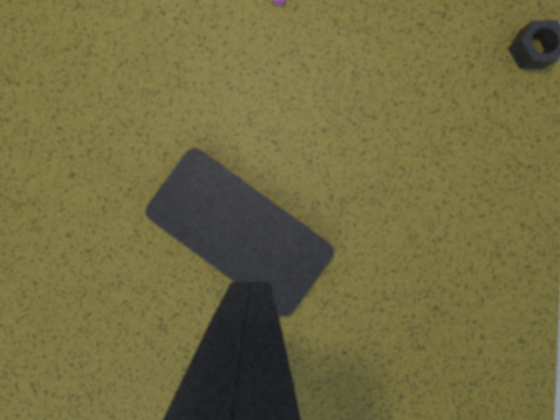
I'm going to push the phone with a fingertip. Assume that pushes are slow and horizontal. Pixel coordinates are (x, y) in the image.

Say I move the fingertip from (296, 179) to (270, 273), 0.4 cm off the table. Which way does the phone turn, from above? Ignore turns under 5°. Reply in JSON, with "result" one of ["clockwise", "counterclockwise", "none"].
{"result": "clockwise"}
